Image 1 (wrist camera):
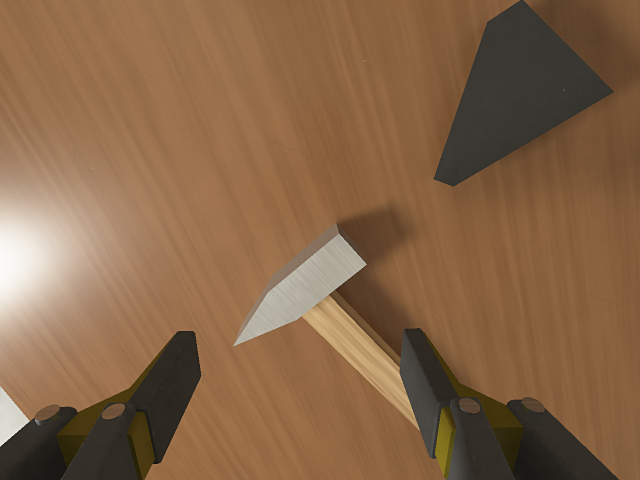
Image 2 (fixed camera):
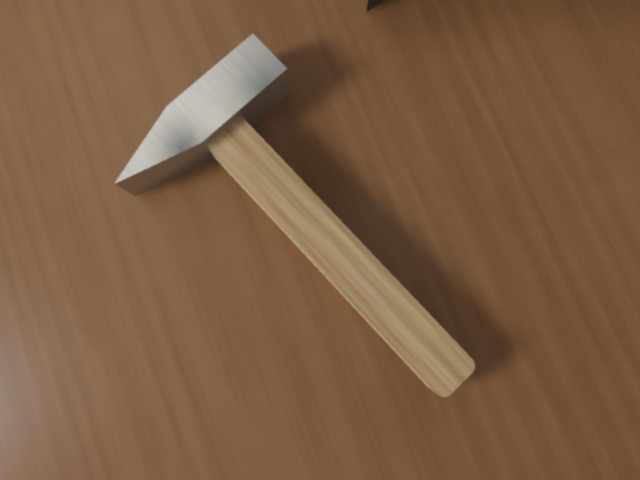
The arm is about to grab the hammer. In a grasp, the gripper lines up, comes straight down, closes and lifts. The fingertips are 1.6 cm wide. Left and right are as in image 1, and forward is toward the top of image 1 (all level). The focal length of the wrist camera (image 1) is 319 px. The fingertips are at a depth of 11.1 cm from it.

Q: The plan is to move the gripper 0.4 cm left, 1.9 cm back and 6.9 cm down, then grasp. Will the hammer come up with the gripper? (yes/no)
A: no

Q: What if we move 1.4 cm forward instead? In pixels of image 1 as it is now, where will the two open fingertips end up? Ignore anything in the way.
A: [192, 319] and [402, 316]

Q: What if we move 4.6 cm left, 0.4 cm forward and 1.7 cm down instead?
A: [92, 319] and [273, 317]

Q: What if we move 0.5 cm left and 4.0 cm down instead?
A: [217, 298] and [368, 296]

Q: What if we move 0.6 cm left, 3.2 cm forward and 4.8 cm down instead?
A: [214, 227] and [367, 226]

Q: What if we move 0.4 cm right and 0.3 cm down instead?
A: [212, 349] and [410, 346]

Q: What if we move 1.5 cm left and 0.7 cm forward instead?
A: [151, 336] and [358, 334]

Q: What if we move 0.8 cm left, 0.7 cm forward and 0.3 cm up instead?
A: [167, 342] and [380, 339]
